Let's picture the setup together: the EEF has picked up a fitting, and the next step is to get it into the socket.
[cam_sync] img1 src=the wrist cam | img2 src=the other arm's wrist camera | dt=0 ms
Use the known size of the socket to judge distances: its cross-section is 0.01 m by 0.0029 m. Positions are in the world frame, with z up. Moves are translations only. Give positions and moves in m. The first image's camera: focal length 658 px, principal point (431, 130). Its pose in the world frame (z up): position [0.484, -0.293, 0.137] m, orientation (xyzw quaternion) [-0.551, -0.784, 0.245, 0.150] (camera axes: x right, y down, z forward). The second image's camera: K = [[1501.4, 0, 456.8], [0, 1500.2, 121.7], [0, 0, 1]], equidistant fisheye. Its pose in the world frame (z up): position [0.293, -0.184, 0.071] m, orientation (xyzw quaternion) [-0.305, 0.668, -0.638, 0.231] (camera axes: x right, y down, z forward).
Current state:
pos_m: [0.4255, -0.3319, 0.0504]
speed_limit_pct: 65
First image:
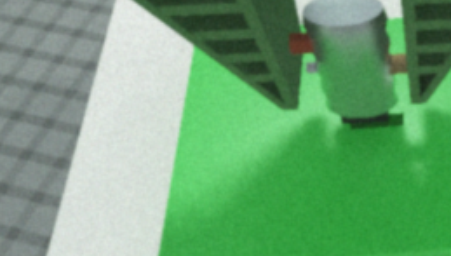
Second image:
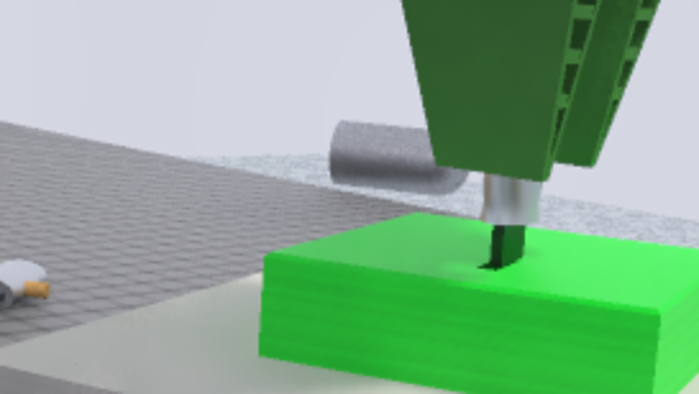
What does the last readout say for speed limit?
65%

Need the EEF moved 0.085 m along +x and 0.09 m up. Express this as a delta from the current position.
[0.0850, 0.0000, 0.0900]
